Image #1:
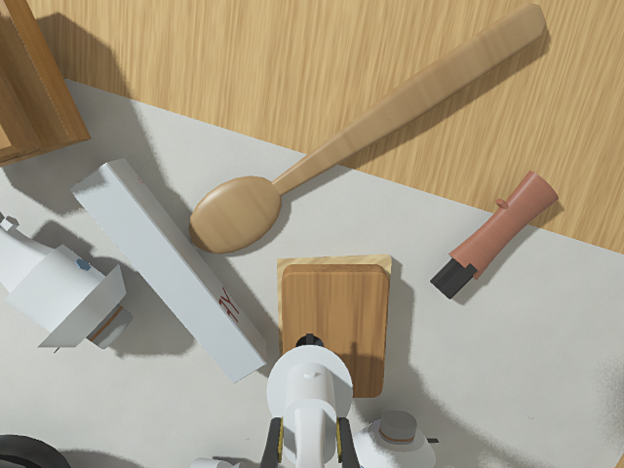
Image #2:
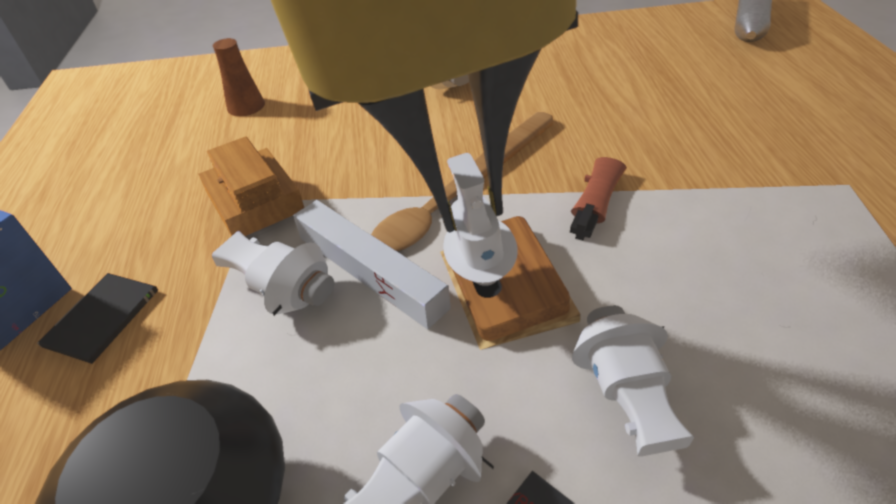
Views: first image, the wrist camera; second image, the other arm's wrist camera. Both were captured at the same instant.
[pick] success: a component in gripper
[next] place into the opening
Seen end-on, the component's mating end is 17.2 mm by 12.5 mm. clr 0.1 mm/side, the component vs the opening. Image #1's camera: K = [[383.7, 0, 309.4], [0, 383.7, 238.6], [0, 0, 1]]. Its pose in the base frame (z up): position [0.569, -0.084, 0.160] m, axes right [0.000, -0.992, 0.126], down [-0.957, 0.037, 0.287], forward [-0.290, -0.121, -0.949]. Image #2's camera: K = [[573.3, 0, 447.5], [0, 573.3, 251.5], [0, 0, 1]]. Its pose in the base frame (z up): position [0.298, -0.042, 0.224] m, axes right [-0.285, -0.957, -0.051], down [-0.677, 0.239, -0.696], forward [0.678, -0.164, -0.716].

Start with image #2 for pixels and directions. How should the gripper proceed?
It's lined up and straight, so slide it straight in.
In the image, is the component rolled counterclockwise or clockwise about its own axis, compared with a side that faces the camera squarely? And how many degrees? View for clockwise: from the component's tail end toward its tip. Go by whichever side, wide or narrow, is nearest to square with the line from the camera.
Counterclockwise, 11°
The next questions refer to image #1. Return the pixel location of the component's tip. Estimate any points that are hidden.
(309, 364)
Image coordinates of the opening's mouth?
(309, 352)
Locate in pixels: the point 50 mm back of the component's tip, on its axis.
(310, 466)
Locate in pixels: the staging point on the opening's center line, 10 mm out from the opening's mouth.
(309, 366)
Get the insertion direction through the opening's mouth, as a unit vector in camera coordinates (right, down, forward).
[0.00, -0.29, 0.96]
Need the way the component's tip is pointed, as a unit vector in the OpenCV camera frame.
[0.00, -0.29, 0.96]
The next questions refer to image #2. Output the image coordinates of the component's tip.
(484, 272)
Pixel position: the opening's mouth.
(487, 284)
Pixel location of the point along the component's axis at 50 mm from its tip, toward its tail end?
(470, 195)
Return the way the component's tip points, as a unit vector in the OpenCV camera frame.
[0.17, 0.66, 0.73]
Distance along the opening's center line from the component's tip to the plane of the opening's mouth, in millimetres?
9.1 mm
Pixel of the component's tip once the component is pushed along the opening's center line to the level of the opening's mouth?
(487, 284)
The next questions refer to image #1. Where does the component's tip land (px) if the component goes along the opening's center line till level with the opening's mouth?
(309, 352)
